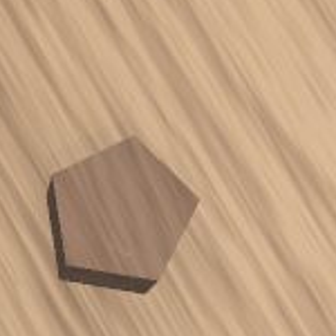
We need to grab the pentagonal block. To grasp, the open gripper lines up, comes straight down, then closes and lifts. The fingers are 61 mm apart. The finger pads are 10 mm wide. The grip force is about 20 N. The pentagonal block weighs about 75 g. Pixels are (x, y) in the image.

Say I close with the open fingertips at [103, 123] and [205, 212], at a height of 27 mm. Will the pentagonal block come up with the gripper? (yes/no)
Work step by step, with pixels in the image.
Way in: clear.
The fingers overlap it by 17 mm from their tips.
Width at the pads: 43 mm
Once gripped, the pads press on it about 20° from head-on.
Weight: about 75 g
Center of mass: [116, 220], 27 mm horizontally from the middle of where it's gripped
The pads can hold that.
Answer: yes
